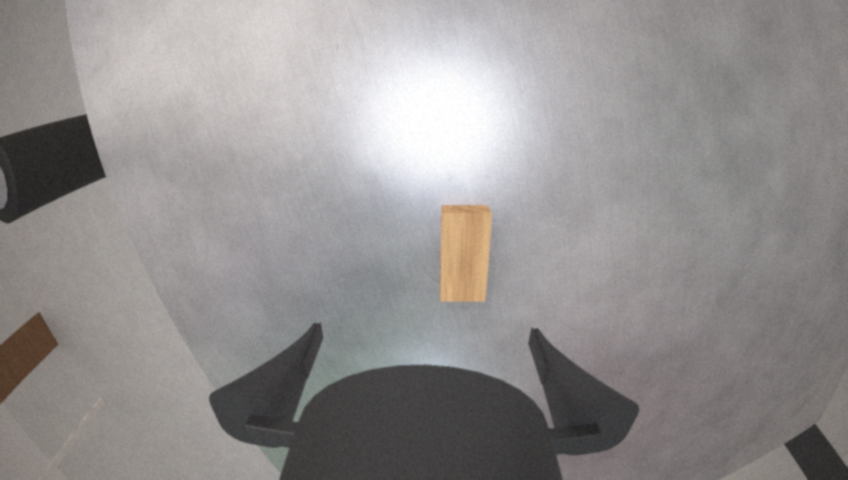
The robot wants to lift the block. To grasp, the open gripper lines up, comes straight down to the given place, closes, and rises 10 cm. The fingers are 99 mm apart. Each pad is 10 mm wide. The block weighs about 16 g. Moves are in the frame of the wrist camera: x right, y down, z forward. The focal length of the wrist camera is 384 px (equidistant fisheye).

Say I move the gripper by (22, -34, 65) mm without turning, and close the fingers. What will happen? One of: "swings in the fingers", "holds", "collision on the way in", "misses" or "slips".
holds

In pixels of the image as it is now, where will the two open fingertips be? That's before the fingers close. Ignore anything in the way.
(381, 253) and (536, 257)

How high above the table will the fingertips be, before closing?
8 mm

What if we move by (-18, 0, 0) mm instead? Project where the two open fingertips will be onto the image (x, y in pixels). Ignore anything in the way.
(287, 328) and (493, 336)

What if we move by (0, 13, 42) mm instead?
(341, 334) and (509, 339)
